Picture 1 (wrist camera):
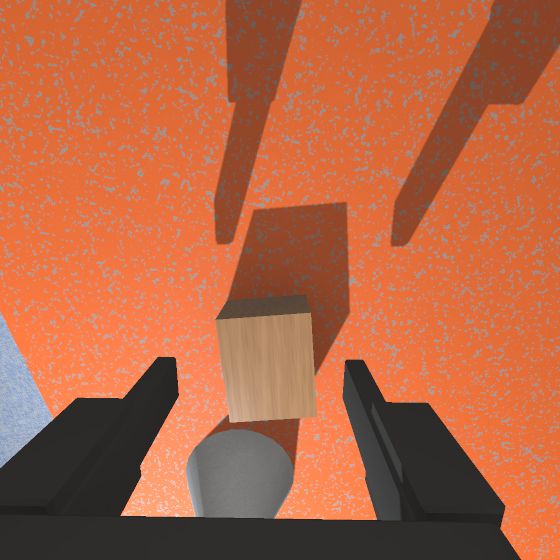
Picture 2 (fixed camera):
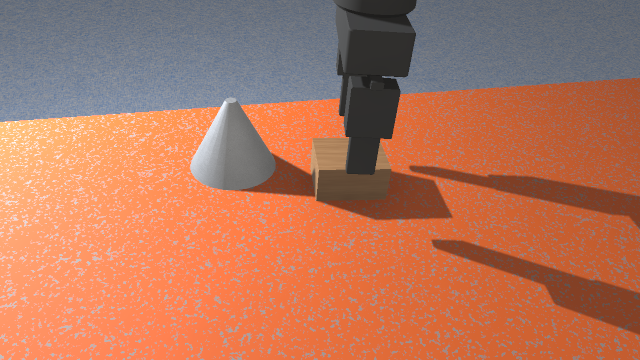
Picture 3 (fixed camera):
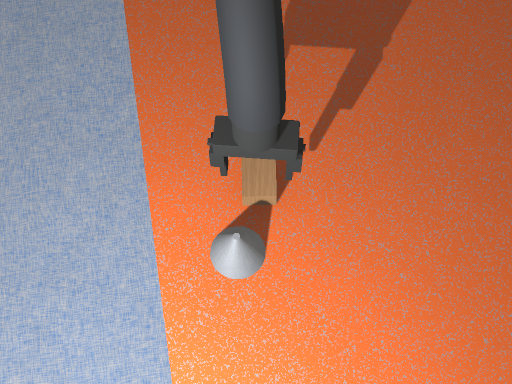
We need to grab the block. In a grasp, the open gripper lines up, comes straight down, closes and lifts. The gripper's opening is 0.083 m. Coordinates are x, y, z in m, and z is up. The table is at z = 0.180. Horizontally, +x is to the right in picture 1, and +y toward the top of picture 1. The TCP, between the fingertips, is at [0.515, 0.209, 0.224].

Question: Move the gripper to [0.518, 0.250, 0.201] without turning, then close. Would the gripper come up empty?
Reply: Yes.

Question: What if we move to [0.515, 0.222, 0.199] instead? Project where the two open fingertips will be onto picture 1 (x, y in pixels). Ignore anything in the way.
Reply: [191, 332] and [335, 334]
